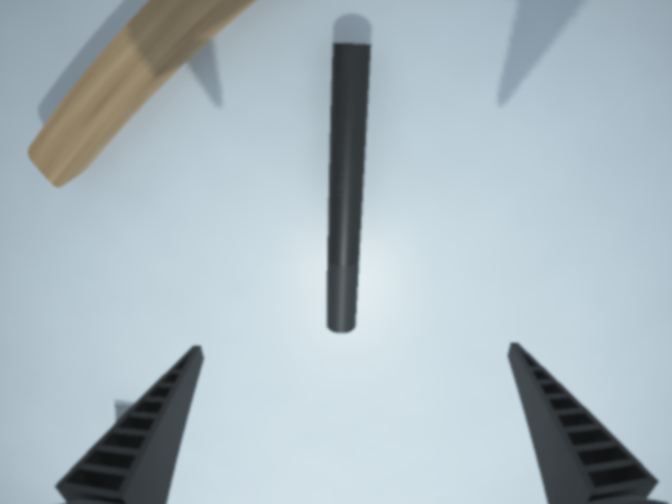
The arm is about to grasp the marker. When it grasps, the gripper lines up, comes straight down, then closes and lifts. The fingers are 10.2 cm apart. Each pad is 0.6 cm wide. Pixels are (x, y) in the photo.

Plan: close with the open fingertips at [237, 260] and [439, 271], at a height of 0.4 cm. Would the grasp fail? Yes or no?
No
